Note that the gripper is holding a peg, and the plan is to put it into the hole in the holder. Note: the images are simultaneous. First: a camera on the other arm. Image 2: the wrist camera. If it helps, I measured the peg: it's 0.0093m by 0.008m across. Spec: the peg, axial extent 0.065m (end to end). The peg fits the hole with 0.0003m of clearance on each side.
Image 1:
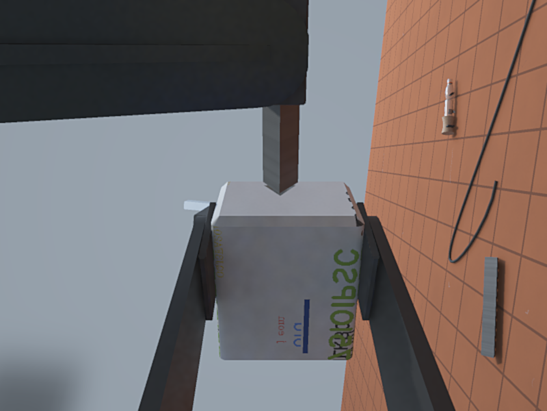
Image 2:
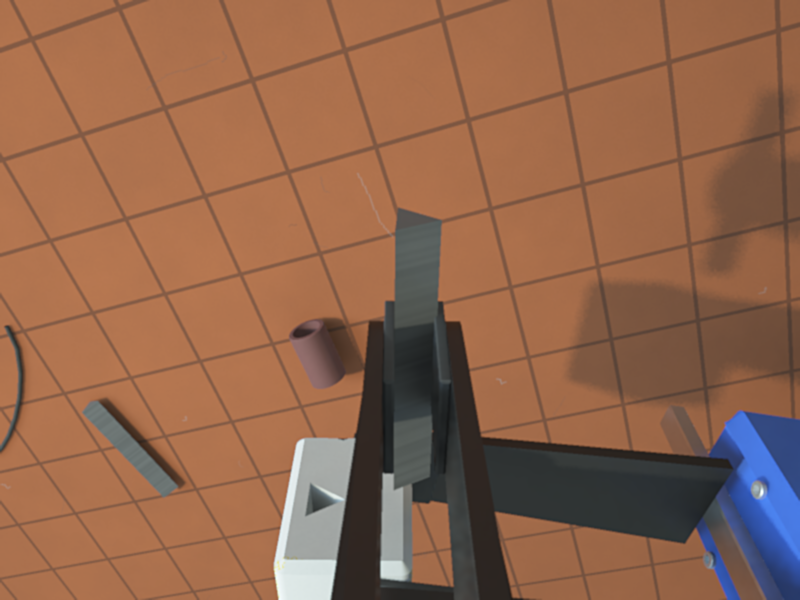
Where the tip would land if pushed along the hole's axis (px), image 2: [405, 501]
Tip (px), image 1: [280, 185]
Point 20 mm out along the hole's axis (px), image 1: [280, 123]
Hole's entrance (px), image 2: [320, 499]

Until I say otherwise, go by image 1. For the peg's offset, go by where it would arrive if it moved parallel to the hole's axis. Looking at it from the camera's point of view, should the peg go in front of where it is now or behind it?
behind

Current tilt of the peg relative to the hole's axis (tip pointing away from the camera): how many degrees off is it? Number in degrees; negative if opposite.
0
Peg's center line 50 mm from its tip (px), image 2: [410, 292]
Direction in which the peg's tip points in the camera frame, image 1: [0.00, 0.92, 0.40]

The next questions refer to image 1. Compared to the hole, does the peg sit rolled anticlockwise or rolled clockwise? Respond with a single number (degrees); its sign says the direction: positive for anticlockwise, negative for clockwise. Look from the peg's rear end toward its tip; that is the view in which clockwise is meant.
-3
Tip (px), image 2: [406, 475]
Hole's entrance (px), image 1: [279, 188]
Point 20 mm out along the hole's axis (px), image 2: [314, 438]
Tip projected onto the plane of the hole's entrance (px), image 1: [279, 216]
